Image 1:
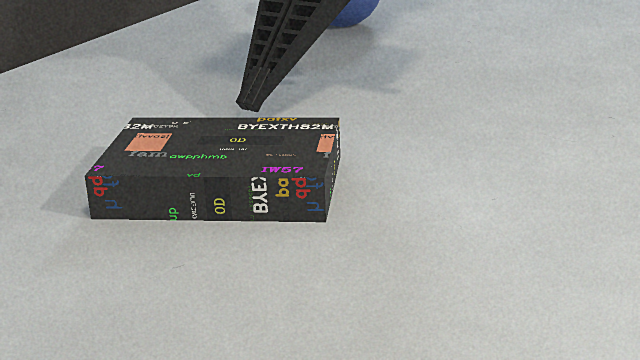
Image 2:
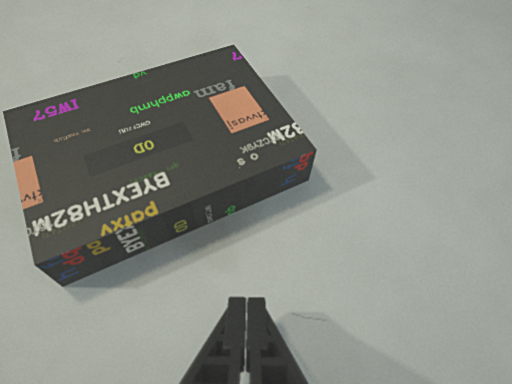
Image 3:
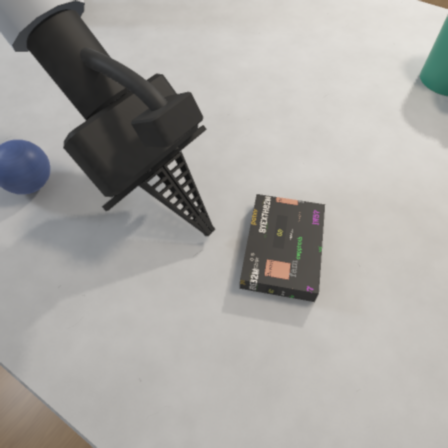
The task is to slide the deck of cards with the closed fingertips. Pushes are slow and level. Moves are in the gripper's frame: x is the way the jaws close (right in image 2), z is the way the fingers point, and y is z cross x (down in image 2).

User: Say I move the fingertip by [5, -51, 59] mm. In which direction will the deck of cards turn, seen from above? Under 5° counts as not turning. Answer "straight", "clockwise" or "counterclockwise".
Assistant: counterclockwise

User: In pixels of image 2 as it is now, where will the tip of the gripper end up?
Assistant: [264, 117]

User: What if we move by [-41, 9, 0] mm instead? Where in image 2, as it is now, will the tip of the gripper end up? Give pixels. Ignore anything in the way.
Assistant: [111, 331]

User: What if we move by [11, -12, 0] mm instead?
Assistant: [284, 272]
